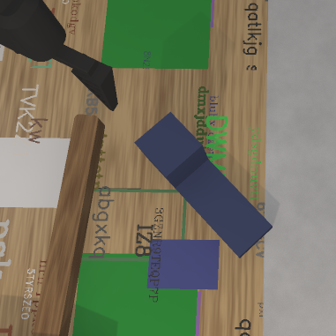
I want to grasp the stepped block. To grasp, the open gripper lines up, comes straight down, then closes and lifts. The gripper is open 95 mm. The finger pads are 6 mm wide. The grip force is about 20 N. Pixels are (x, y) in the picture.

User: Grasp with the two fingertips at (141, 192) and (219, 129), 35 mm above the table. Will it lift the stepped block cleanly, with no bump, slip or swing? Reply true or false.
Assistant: true
